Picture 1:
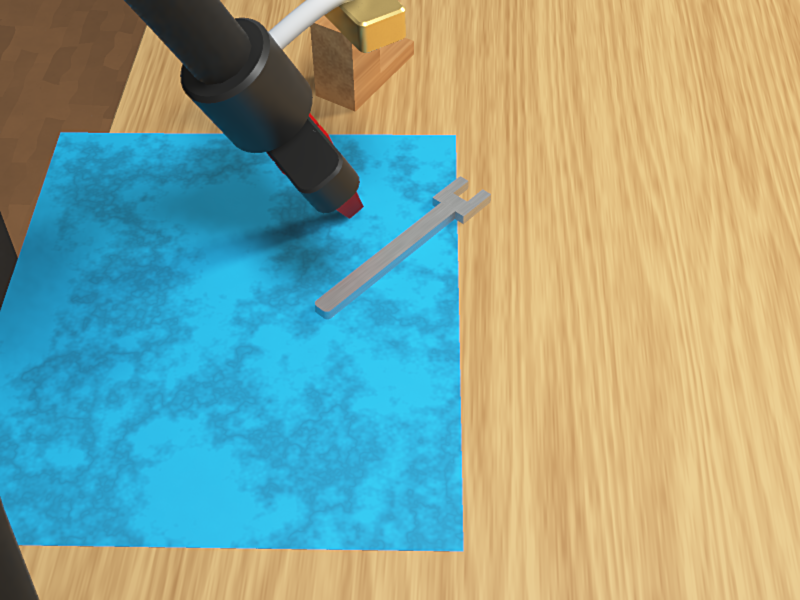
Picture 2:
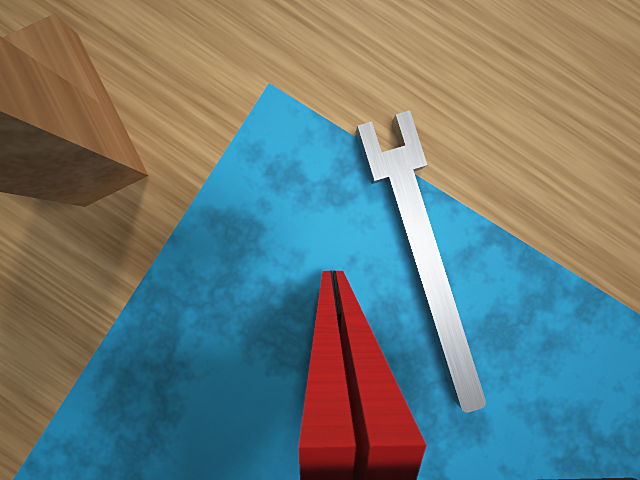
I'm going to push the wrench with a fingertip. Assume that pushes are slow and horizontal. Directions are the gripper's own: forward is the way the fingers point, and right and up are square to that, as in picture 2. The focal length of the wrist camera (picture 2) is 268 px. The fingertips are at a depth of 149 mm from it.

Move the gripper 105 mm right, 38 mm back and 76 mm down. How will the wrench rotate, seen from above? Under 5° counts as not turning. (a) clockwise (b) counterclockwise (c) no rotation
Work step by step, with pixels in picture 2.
The push goes from (332, 280) to (520, 431).
In picture 2, it goes mostly right.
The center of mass is at (421, 248).
The push's line passes below the center of mass.
Pushing right, below the center of mass, turns it counterclockwise.
Answer: b
